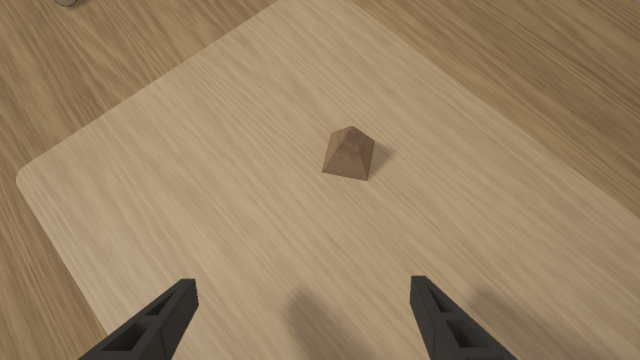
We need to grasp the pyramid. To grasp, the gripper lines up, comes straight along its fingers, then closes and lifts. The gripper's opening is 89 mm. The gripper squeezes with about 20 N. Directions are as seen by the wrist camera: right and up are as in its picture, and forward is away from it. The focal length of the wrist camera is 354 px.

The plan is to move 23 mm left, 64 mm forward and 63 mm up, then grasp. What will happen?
A finger hits the pyramid on the way in.

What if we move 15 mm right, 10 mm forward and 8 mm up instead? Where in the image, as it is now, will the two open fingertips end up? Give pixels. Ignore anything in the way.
(238, 266) and (438, 264)

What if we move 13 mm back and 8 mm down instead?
(185, 323) and (419, 320)

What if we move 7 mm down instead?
(197, 309) and (410, 307)

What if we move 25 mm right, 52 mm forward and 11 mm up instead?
(272, 243) and (430, 241)

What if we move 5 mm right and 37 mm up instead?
(208, 203) and (421, 200)

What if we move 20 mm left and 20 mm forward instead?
(169, 278) and (357, 276)
